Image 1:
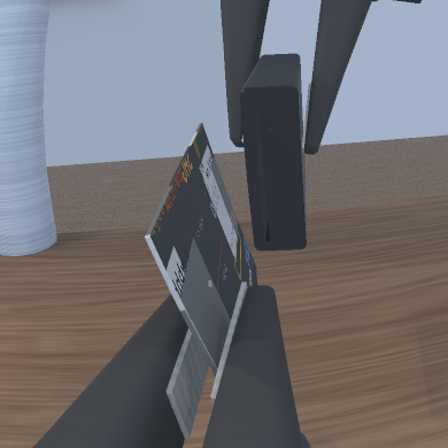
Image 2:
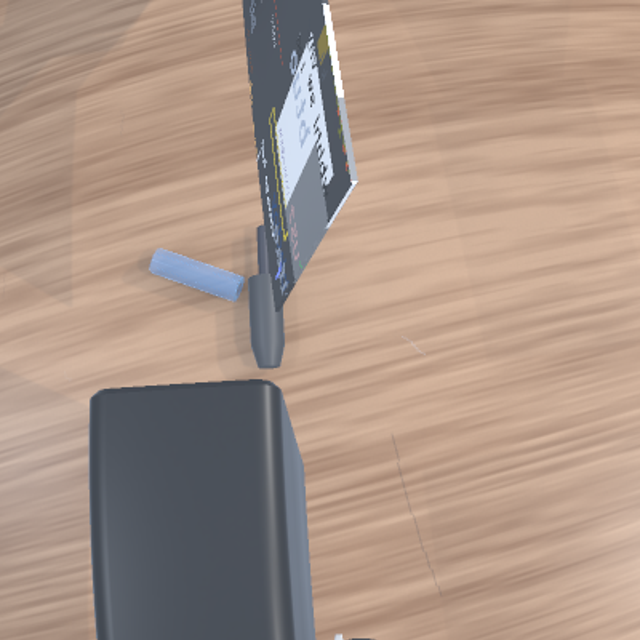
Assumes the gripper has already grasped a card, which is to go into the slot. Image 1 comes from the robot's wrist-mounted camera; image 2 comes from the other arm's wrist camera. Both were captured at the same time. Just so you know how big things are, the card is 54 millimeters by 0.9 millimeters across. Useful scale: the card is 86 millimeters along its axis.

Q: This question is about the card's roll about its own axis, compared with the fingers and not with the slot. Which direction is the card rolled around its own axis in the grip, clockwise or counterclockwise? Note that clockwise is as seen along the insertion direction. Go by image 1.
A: counterclockwise
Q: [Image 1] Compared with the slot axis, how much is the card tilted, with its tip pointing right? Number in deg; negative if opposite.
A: -4
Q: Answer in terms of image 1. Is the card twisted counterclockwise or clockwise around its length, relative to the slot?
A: counterclockwise
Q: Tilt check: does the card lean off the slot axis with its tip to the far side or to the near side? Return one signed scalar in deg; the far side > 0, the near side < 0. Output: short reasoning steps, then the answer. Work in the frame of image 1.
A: If it were straight, the card would be seen about 27° from end-on
It's seen about 20° from end-on
Its tail end leans 27 - 20 = 7° to the near side, so its tip points to the far side
Final answer: +7
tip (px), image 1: [228, 199]
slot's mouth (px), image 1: [261, 178]
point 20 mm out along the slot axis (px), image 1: [257, 201]
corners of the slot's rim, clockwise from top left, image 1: [253, 109], [259, 109], [270, 240], [265, 240]
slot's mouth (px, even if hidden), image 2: [258, 437]
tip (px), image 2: [307, 261]
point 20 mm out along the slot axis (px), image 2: [256, 315]
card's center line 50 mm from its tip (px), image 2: [276, 21]
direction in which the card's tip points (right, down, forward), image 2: [0.17, 0.98, -0.08]
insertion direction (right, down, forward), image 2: [0.08, 0.98, -0.17]
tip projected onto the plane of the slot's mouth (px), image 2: [313, 429]
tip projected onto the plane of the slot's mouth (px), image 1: [238, 169]
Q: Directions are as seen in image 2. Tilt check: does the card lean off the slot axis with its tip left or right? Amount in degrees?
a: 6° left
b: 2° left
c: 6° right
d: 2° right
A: c
